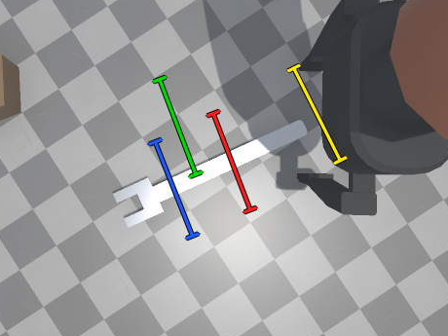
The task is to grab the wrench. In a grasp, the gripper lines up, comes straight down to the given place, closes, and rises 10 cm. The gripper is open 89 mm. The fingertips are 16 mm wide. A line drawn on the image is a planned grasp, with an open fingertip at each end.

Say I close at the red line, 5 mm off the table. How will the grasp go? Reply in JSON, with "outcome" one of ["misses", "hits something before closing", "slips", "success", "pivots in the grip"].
{"outcome": "success"}
